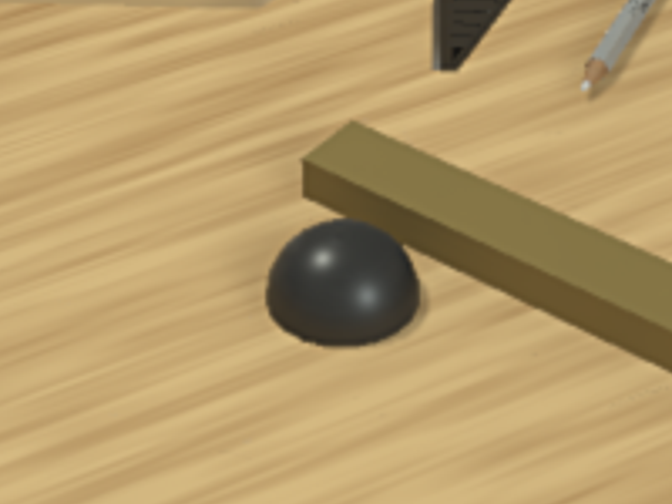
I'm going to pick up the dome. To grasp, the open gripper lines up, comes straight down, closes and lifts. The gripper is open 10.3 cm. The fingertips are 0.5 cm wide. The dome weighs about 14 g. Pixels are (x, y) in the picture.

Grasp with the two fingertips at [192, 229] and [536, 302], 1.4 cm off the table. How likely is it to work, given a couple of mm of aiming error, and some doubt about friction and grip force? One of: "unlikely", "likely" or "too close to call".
too close to call
